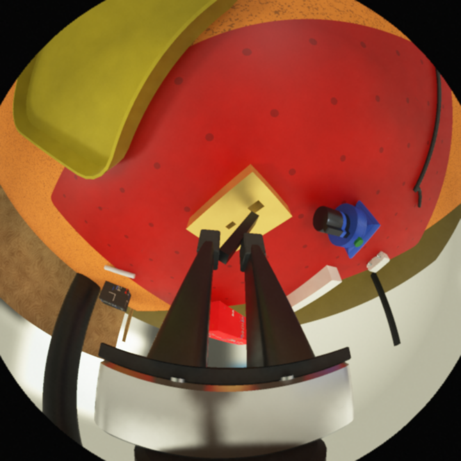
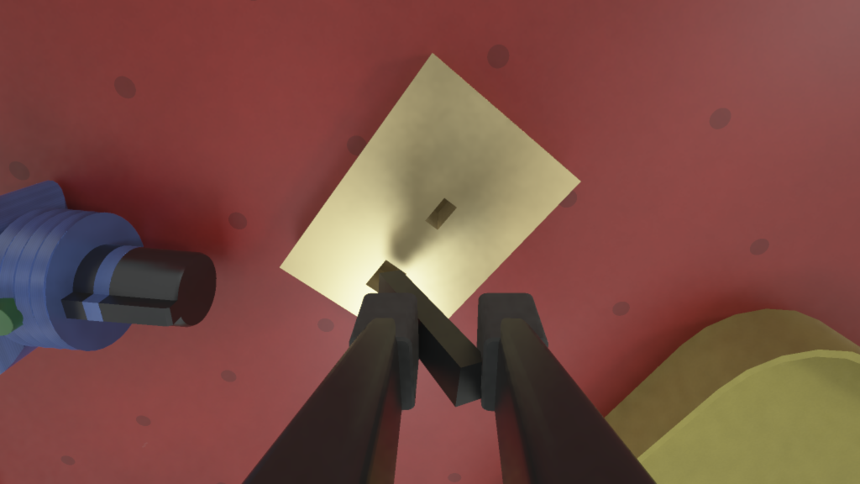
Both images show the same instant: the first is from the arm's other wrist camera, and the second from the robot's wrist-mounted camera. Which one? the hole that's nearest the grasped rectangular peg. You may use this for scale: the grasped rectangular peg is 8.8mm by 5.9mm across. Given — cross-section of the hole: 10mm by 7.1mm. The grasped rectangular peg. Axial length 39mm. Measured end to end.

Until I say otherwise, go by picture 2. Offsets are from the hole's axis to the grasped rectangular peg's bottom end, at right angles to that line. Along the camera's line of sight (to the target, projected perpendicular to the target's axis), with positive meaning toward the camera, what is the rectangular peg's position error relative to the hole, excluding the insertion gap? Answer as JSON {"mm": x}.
{"mm": 3.3}
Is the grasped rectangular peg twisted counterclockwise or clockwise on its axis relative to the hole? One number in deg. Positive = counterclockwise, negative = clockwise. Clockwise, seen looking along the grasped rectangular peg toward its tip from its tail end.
32
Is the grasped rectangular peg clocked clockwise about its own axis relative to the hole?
no
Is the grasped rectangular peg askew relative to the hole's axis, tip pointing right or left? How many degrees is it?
left, 28 deg
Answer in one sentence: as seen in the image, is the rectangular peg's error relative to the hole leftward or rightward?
Its error is rightward.
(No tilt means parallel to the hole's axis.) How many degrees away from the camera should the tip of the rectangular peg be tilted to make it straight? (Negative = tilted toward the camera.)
-7°
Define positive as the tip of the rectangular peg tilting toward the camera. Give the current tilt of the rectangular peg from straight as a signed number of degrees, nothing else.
-7
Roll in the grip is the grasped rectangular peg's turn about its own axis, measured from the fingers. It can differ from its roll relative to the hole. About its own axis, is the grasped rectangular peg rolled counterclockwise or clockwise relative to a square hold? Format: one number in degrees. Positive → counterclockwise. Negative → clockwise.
-7
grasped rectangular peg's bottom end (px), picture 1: (253, 218)
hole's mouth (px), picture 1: (256, 207)
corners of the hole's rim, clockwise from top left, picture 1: (247, 208), (258, 200), (264, 206), (253, 214)
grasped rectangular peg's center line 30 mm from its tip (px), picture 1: (231, 246)
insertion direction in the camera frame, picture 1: [0.02, -0.69, 0.73]
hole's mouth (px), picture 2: (385, 279)
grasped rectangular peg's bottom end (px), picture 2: (389, 286)
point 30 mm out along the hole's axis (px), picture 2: (369, 348)
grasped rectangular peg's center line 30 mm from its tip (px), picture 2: (447, 354)
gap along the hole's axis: 9.1 mm
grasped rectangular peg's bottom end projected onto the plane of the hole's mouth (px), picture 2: (393, 270)
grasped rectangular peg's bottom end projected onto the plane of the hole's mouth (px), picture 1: (252, 210)
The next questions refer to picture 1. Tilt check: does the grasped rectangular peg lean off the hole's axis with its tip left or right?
right
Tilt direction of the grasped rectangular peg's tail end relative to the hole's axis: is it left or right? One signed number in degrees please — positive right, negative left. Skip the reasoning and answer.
-27
